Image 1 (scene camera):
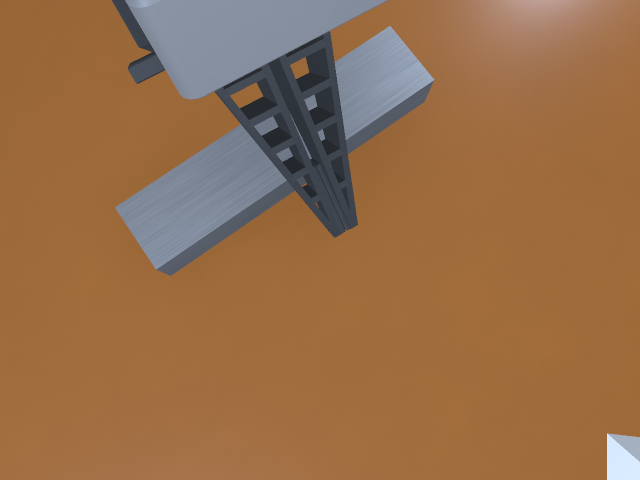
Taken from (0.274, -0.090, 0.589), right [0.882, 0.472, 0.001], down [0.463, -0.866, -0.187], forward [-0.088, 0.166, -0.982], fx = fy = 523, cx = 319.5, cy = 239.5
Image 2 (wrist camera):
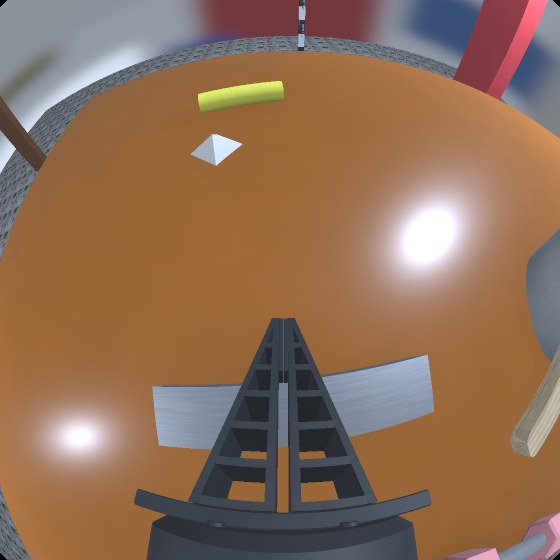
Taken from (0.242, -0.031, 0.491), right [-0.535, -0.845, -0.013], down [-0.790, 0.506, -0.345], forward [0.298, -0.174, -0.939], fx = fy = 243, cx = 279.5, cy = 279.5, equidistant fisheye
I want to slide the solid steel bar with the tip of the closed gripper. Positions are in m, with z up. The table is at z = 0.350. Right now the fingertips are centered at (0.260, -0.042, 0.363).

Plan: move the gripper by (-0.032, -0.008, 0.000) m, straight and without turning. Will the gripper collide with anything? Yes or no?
Yes
